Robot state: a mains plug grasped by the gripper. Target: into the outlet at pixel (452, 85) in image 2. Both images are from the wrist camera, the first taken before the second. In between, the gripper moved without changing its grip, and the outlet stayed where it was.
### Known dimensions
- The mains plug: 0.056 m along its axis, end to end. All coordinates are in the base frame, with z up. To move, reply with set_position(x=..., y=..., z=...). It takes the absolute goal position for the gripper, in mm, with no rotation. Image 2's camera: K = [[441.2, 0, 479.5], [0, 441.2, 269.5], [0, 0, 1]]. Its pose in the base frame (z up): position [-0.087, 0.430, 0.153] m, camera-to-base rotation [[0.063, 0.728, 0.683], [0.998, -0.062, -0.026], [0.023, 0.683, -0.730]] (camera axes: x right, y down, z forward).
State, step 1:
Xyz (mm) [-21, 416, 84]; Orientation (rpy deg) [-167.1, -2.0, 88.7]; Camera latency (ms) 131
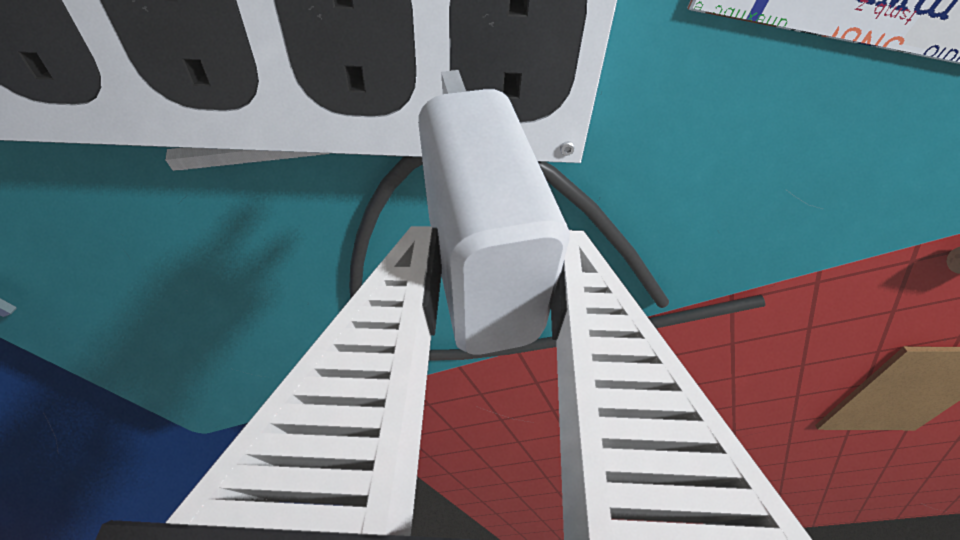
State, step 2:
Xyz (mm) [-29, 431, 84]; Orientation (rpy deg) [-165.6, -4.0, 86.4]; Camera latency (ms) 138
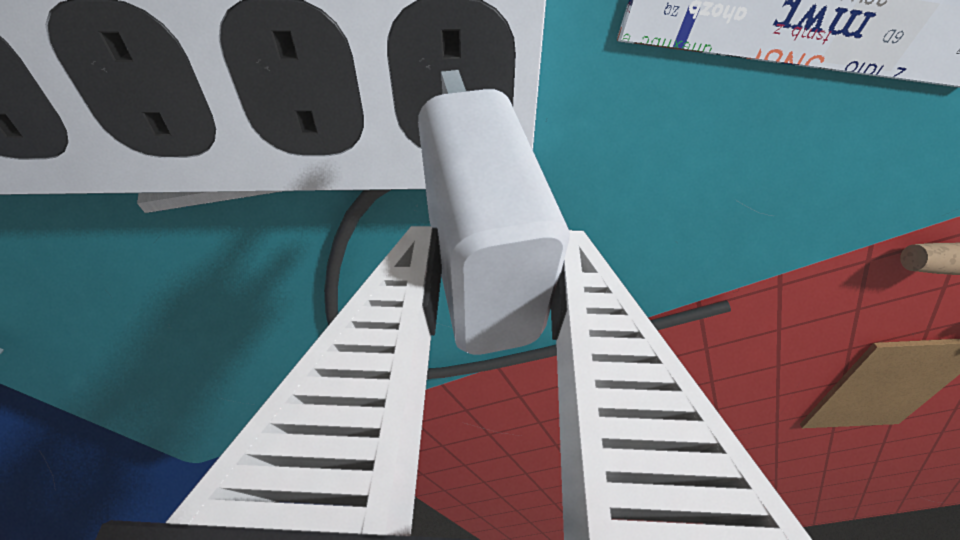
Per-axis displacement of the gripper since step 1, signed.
[-8, 15, 0]
